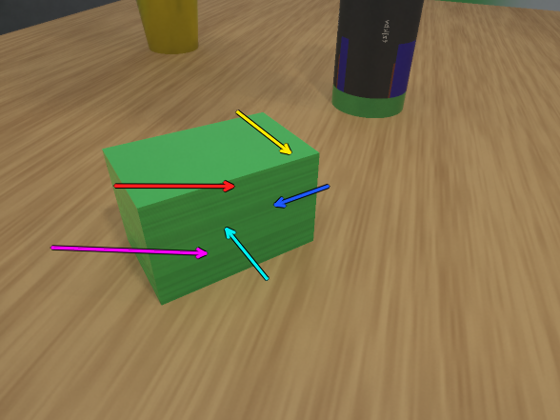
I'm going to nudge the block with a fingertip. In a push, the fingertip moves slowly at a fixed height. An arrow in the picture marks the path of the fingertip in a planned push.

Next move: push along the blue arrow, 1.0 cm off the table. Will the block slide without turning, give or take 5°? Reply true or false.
true
